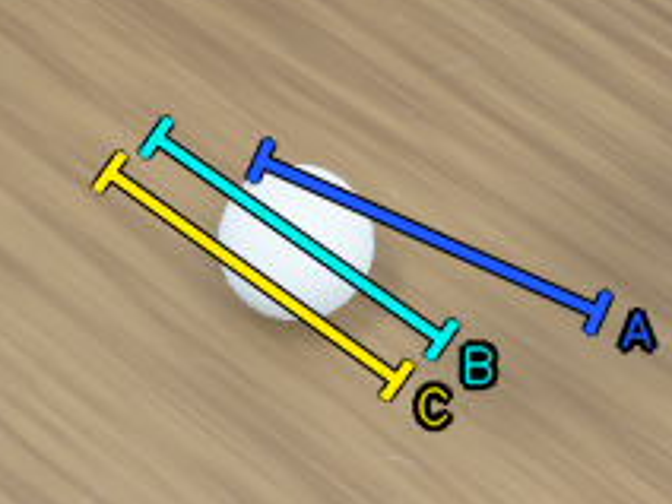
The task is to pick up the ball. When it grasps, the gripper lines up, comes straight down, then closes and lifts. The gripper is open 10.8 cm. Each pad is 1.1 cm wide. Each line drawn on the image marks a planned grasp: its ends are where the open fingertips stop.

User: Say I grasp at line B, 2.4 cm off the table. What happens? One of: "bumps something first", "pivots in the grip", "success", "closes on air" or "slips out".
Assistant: success
